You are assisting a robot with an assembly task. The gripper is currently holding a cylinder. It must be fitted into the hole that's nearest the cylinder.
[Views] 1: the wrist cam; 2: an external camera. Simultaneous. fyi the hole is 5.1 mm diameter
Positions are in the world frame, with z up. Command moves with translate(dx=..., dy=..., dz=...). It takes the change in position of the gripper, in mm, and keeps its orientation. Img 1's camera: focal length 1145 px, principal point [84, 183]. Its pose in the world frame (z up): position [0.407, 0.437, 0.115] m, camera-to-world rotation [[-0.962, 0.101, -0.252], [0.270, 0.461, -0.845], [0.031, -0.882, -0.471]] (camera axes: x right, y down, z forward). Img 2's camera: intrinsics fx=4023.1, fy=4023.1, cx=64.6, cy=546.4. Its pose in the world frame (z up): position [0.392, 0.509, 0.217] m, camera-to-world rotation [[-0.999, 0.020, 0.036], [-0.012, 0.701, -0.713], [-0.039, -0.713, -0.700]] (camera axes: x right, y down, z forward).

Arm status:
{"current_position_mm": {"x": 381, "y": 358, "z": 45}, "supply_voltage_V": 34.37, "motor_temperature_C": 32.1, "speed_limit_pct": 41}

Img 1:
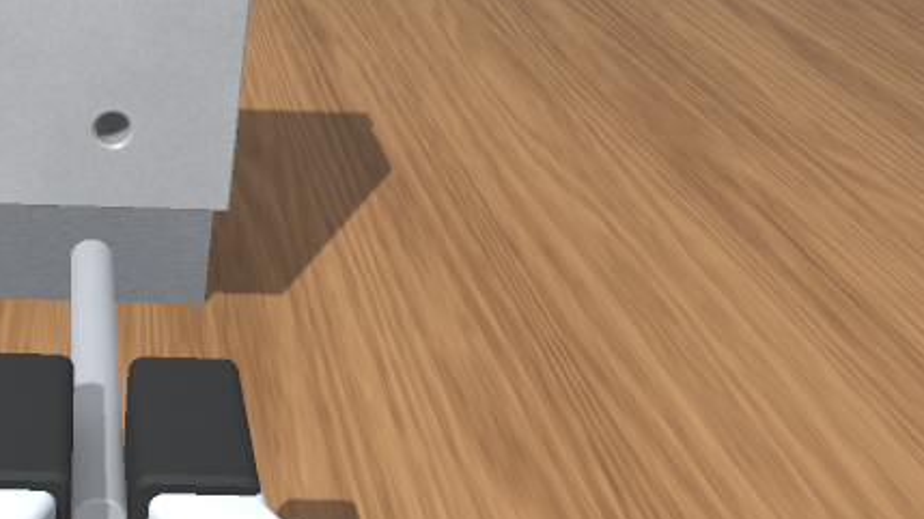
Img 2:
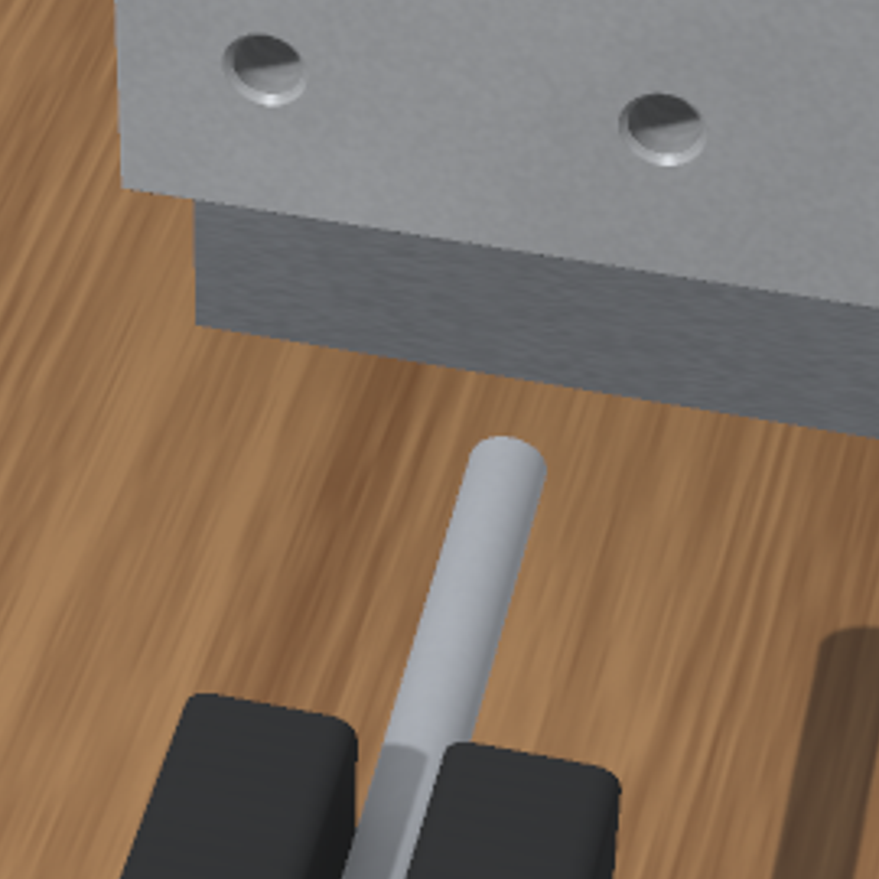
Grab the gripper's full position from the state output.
{"x": 381, "y": 358, "z": 45}
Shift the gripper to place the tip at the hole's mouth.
translate(dx=-13, dy=-33, dz=0)
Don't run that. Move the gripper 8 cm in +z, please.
translate(dx=0, dy=0, dz=80)
